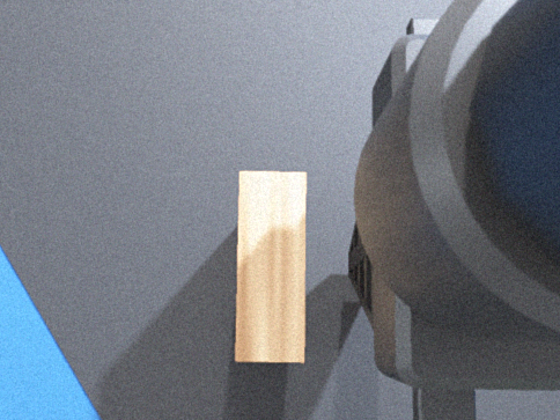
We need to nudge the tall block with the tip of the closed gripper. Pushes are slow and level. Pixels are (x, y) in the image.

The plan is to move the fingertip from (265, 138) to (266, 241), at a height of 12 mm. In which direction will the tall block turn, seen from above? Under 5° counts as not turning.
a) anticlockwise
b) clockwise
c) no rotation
c
